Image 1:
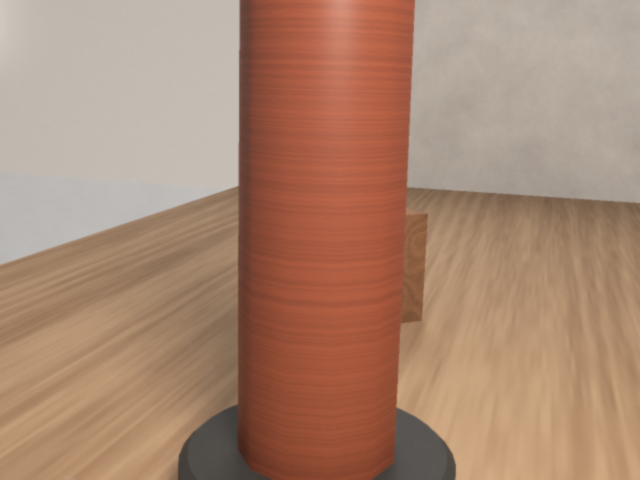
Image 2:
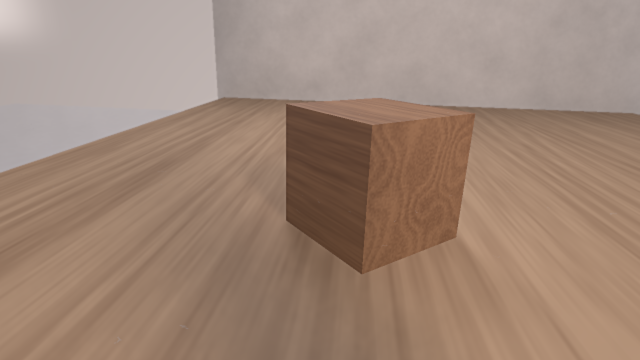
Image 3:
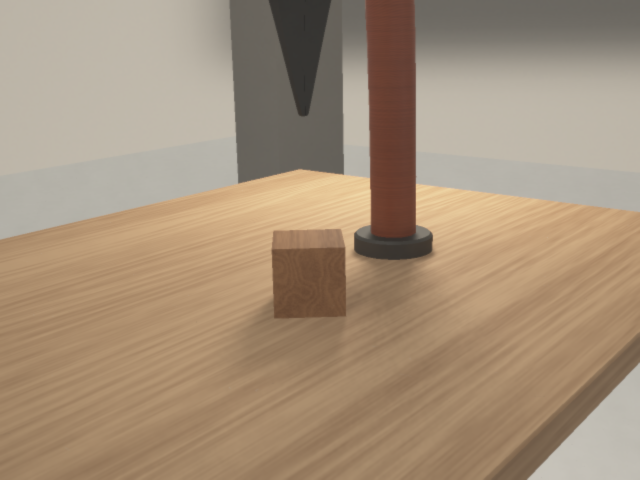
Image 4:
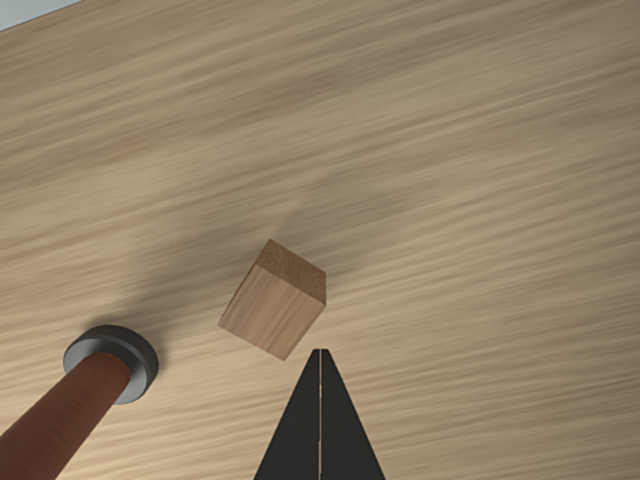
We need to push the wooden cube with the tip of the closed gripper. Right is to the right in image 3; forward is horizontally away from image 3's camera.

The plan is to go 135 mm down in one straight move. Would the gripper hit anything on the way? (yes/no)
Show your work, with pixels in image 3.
Path of the gripper's tip: (303, 116) to (307, 280)
Height above the table: 182 mm to 47 mm
Nothing is in the way.
Answer: no
